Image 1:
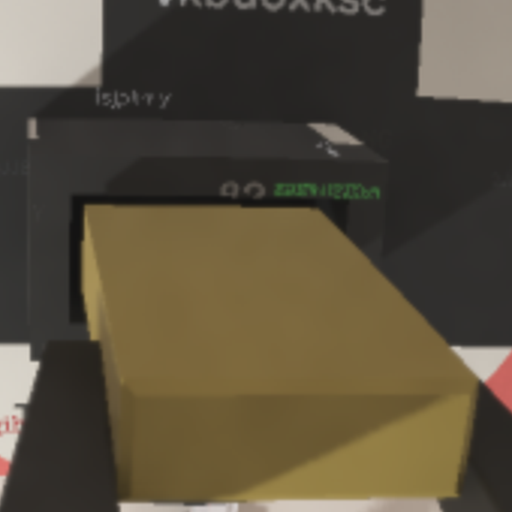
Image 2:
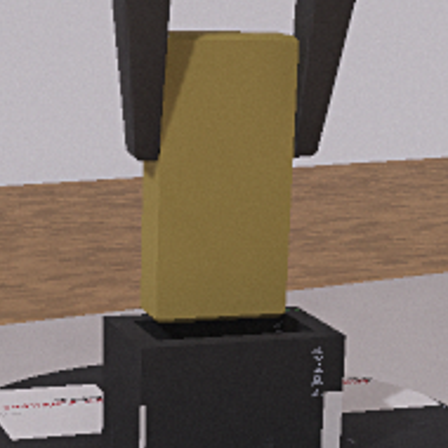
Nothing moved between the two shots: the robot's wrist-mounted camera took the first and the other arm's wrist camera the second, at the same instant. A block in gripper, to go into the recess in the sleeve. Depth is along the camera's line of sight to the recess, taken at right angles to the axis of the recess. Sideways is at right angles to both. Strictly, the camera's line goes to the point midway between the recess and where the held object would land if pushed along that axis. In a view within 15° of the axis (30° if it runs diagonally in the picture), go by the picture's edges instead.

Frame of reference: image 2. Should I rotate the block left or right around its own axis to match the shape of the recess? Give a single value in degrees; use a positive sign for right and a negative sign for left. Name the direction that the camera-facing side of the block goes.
0
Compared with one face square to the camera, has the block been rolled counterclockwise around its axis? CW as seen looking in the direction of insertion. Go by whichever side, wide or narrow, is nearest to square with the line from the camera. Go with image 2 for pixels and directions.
Yes
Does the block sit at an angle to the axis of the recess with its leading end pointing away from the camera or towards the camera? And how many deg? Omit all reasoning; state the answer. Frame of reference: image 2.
0 degrees
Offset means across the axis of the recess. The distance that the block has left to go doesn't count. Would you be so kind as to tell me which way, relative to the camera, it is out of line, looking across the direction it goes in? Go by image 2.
Away from the camera
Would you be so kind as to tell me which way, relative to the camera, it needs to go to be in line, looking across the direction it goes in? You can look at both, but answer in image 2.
Toward the camera
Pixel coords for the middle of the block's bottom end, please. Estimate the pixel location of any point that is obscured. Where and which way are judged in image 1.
[200, 246]
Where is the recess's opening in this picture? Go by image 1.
[209, 261]
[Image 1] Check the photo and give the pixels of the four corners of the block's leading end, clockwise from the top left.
[91, 211], [308, 214], [303, 280], [90, 279]
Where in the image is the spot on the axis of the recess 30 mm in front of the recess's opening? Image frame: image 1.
[254, 346]
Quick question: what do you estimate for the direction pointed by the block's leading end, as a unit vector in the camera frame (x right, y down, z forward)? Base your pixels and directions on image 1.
[-0.01, -0.40, 0.92]
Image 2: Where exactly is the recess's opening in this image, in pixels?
[223, 325]
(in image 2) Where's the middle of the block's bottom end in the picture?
[212, 314]
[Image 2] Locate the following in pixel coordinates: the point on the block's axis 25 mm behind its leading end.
[217, 193]
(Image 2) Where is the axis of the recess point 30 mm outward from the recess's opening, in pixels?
[228, 179]
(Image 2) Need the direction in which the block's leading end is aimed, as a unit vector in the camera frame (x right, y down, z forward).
[-0.04, 0.94, 0.32]
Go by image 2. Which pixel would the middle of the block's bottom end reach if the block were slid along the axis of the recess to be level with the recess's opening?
[212, 323]
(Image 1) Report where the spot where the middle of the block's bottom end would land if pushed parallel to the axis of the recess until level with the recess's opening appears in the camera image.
[198, 242]
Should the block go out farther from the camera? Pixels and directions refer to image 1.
Yes
